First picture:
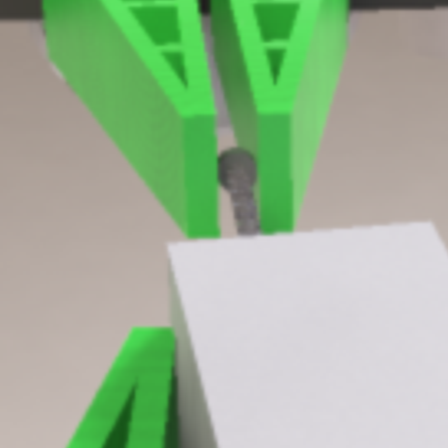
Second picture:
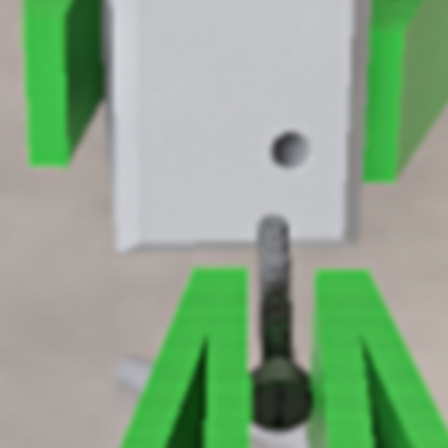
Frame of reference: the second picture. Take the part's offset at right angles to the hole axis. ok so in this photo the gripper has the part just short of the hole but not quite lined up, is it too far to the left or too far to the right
too far to the left
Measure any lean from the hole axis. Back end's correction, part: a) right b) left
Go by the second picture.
a
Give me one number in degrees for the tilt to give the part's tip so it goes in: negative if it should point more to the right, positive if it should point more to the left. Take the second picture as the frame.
+8°
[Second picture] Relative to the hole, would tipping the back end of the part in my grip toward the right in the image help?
Yes
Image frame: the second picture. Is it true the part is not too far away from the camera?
Yes
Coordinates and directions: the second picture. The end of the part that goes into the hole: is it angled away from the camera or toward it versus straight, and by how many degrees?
Toward the camera, 7°
